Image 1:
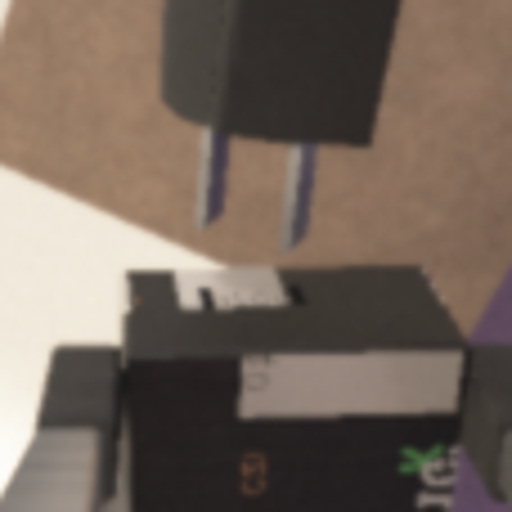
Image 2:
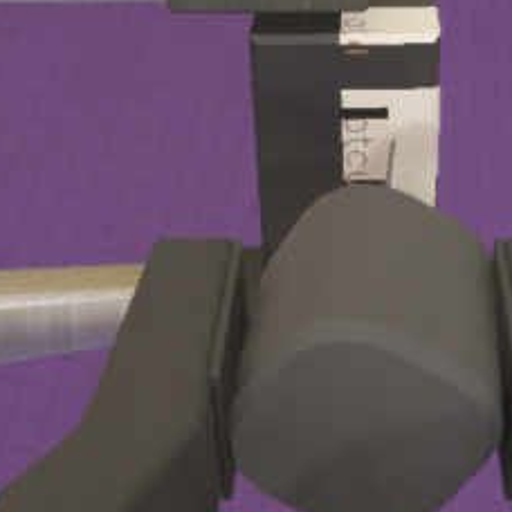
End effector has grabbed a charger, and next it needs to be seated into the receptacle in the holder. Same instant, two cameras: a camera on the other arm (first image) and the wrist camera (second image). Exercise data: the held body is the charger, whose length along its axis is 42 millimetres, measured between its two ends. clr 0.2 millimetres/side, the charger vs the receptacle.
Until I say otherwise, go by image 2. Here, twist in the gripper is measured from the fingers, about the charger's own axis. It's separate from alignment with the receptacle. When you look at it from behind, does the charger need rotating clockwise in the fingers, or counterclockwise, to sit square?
counterclockwise
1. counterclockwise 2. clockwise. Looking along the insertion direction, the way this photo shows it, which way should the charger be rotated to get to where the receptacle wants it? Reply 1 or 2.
1
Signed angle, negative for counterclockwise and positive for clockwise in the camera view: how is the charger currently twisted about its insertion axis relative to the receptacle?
32.0°
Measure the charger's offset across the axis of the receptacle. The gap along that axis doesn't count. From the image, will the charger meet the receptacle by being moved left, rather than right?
Yes
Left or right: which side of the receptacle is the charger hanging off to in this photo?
right
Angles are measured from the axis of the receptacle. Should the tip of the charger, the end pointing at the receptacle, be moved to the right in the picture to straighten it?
No
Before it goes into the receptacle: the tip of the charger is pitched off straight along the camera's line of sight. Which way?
Toward the lens
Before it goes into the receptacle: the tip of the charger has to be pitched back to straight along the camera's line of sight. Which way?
Away from the lens
